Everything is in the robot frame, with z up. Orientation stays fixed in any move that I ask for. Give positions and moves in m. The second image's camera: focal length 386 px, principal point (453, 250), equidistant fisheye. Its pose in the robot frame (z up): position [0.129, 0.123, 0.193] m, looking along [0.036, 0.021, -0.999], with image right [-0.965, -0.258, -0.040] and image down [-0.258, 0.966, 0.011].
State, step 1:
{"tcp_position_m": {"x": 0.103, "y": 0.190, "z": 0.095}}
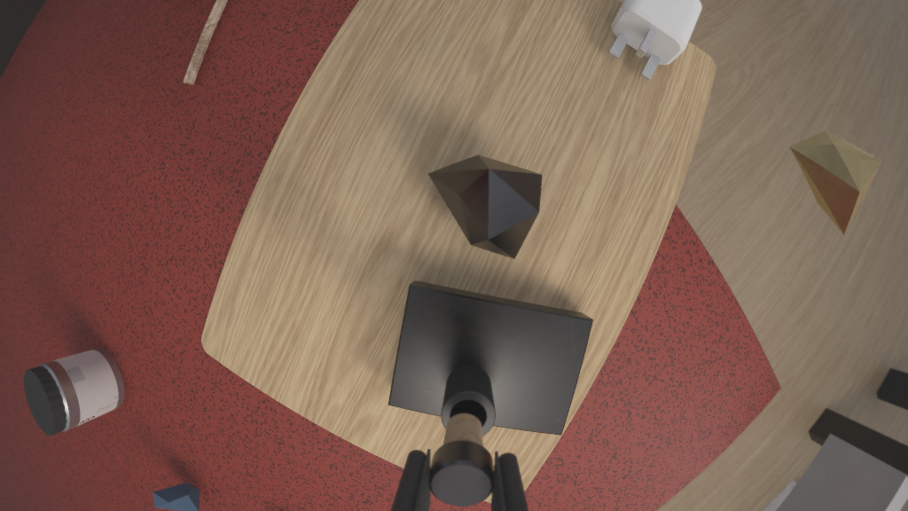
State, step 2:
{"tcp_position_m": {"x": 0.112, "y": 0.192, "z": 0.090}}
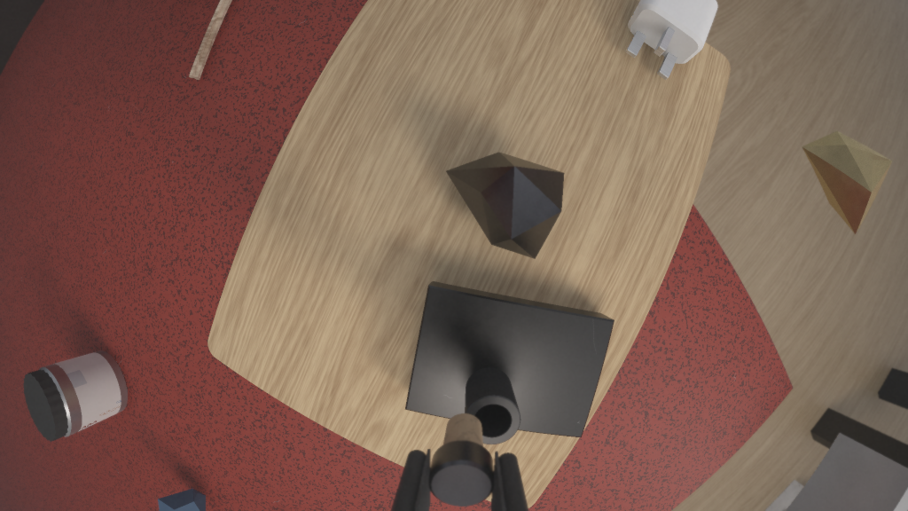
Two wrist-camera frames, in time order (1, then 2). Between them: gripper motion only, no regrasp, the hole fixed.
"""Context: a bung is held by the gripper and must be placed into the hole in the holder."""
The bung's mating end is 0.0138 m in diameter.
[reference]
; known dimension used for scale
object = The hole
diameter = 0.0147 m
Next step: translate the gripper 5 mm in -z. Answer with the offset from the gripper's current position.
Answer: {"x": 0.000, "y": 0.000, "z": -0.005}

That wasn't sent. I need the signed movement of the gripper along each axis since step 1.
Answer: {"x": 0.009, "y": 0.002, "z": -0.005}
